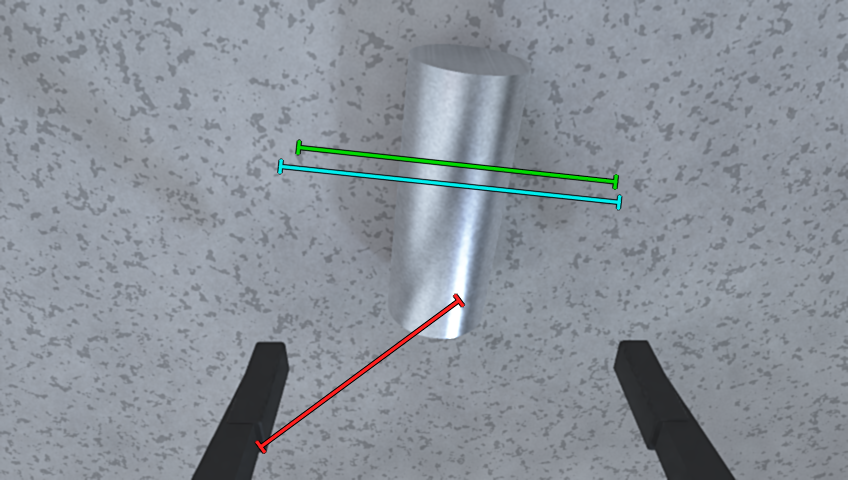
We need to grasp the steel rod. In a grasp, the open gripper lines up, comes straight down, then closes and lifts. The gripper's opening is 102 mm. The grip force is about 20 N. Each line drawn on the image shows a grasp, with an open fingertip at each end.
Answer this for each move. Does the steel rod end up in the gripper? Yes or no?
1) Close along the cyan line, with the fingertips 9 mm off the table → Yes
